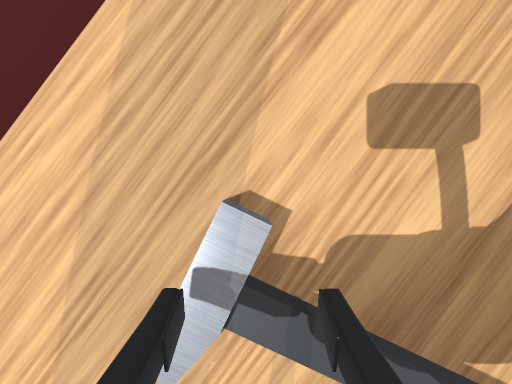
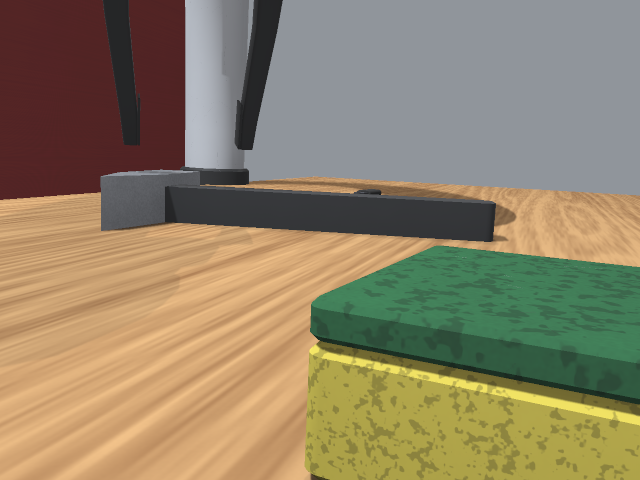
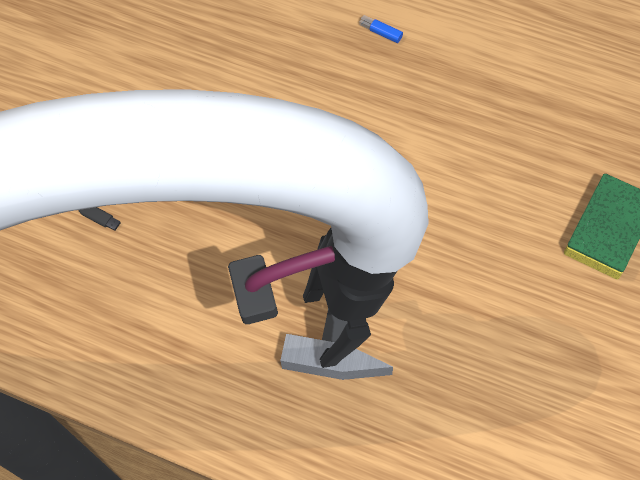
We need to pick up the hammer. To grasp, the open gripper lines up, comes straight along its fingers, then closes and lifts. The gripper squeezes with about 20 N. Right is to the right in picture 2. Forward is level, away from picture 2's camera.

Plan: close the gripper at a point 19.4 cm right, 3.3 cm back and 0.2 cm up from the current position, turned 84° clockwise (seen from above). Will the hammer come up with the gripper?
No.
